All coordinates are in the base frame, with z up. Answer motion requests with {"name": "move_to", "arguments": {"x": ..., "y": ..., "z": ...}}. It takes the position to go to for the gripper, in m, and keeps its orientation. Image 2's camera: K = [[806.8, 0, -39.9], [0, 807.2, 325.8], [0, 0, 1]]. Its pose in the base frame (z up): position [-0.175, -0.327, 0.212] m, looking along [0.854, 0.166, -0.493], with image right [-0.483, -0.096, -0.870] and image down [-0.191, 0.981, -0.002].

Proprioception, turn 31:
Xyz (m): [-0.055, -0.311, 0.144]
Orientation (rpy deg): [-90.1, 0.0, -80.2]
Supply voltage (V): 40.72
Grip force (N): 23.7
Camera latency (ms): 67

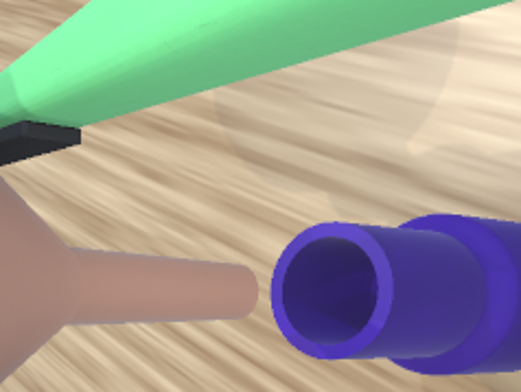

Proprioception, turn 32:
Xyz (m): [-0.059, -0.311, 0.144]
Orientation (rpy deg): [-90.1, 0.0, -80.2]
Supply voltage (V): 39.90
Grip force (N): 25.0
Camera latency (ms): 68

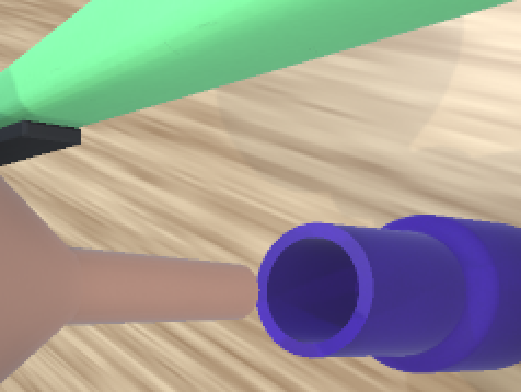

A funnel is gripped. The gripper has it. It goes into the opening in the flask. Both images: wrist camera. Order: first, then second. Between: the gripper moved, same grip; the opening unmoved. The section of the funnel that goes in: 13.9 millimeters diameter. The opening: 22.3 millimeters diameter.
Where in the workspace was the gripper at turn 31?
[-0.055, -0.311, 0.144]
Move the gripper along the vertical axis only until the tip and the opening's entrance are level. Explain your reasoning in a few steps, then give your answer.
Now at [-0.059, -0.311, 0.144]
Move by [0.000, 0.000, -0.019]
x: -0.059 + 0.000 = -0.059
y: -0.311 + 0.000 = -0.311
z: 0.144 - 0.019 = 0.125
Answer: {"name": "move_to", "arguments": {"x": -0.059, "y": -0.311, "z": 0.125}}
